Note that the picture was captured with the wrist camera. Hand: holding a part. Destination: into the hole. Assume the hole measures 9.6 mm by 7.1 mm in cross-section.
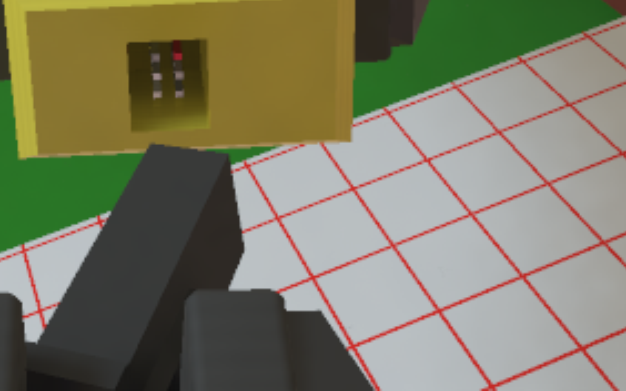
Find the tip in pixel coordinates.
(198, 193)
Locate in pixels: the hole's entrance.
(168, 86)
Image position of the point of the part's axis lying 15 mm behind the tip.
(126, 342)
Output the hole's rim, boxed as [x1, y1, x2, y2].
[126, 38, 209, 132]
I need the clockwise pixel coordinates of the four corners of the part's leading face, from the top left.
(151, 140), (230, 150), (246, 246), (169, 234)
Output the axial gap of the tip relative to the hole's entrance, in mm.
12.7 mm
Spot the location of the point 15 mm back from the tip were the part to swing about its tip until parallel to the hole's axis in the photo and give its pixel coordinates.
(218, 354)
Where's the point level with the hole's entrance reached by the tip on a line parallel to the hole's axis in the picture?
(186, 91)
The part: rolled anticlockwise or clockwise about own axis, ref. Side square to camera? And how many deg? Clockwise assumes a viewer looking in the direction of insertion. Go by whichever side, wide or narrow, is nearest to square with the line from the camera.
Anticlockwise, 29°
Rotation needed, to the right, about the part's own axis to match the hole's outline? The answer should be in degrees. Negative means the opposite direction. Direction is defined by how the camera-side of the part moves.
7
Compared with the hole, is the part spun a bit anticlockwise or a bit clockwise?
anticlockwise
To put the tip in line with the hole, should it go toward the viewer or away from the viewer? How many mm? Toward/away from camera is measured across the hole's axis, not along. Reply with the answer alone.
Toward, 0.7 mm
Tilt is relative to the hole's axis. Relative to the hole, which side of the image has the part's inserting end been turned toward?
Right
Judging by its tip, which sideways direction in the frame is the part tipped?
Right
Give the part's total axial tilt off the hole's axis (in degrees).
24°
